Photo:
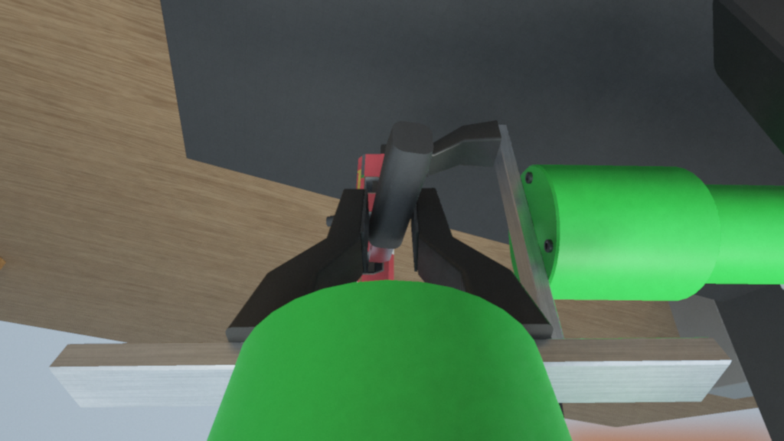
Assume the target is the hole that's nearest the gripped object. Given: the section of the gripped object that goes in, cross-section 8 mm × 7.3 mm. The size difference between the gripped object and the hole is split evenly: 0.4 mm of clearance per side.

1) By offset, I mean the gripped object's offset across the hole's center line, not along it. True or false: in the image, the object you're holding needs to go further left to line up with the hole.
True

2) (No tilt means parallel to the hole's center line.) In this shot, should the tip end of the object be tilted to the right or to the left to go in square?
It should be tilted to the right.

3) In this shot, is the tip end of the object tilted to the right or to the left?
It's tilted to the left.

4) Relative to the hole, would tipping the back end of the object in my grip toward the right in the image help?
No
